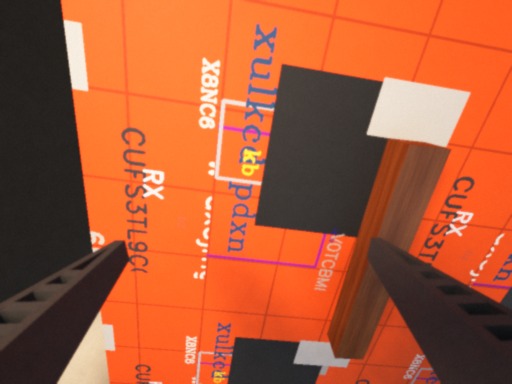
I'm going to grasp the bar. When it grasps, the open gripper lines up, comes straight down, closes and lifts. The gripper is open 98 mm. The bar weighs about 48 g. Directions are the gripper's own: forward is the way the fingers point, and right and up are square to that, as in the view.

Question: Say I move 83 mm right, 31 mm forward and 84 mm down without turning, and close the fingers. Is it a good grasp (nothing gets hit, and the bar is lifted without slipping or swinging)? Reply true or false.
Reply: false

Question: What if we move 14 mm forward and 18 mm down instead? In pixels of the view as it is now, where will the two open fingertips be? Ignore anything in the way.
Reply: (149, 263) and (348, 261)

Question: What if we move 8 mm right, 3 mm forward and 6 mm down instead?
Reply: (151, 257) and (381, 254)

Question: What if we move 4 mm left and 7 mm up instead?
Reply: (112, 234) and (361, 232)

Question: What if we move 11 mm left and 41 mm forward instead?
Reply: (142, 206) and (317, 205)

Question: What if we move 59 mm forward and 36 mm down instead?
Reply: (178, 241) and (319, 240)

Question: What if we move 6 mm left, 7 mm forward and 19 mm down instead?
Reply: (129, 276) and (341, 273)
